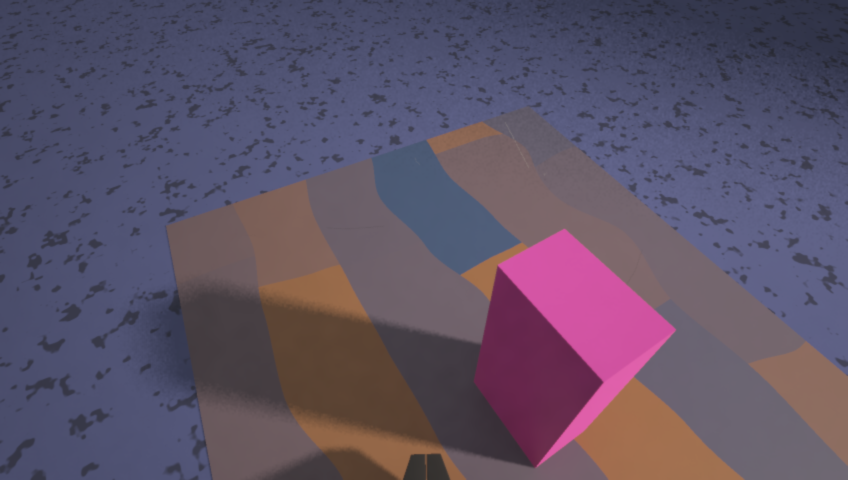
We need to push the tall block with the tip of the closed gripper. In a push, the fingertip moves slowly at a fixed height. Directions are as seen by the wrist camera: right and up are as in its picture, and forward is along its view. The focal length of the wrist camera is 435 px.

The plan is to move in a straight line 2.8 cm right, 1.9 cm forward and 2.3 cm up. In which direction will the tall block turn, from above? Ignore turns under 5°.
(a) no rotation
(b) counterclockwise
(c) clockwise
c

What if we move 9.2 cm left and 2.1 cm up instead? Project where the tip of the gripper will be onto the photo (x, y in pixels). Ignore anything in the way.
(107, 395)

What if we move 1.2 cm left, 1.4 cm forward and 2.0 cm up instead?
(389, 384)
